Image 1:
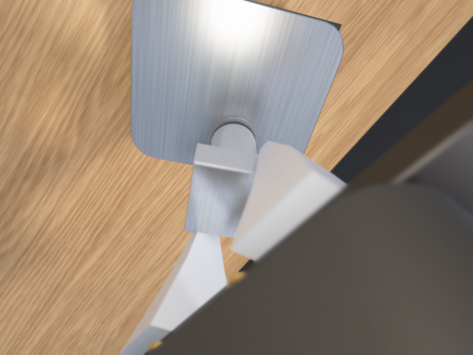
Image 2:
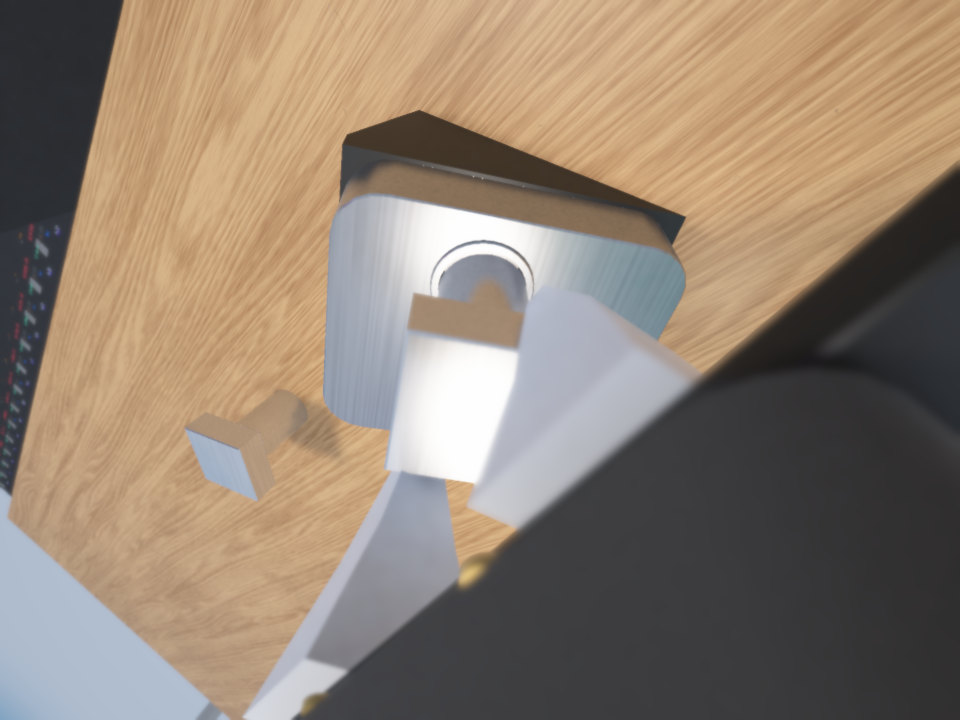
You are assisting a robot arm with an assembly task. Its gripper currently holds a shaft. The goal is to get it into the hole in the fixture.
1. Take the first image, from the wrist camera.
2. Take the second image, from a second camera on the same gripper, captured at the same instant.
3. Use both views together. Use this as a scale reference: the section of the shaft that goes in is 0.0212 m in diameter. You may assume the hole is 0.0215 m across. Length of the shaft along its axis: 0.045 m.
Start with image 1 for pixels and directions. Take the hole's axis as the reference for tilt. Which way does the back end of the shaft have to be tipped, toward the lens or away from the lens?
Toward the lens
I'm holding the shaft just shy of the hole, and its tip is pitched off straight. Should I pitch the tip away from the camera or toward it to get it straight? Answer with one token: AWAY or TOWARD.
AWAY
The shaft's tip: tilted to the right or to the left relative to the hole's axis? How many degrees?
1° left
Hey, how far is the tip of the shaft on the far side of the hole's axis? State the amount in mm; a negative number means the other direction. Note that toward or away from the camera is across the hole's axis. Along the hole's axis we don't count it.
0.1
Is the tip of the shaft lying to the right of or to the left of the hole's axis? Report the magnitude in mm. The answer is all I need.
0.0 mm
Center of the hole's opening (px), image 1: x=233, y=142
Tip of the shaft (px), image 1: x=233, y=144
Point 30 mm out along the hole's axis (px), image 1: x=232, y=173
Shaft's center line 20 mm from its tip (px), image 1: x=233, y=167
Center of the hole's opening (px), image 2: x=482, y=290
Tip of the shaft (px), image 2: x=482, y=294
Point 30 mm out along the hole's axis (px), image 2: x=485, y=373
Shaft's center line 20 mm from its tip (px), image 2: x=483, y=341
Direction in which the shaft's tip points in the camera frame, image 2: [-0.01, -0.61, 0.79]
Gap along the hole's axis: 2.0 mm
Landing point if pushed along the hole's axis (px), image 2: x=482, y=289
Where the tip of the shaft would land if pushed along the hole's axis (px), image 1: x=233, y=142
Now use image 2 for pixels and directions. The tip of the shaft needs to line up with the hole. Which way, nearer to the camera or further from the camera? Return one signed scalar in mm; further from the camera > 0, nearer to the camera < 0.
0.1
